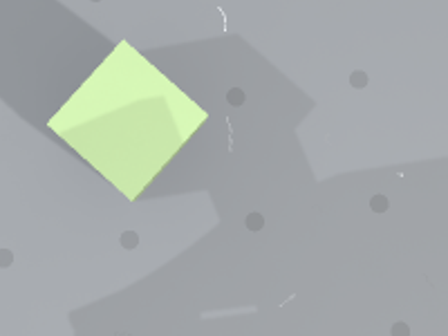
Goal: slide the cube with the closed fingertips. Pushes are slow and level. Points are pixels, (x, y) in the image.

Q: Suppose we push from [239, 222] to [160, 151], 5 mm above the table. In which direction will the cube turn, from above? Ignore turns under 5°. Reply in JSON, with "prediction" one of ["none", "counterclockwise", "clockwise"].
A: {"prediction": "none"}
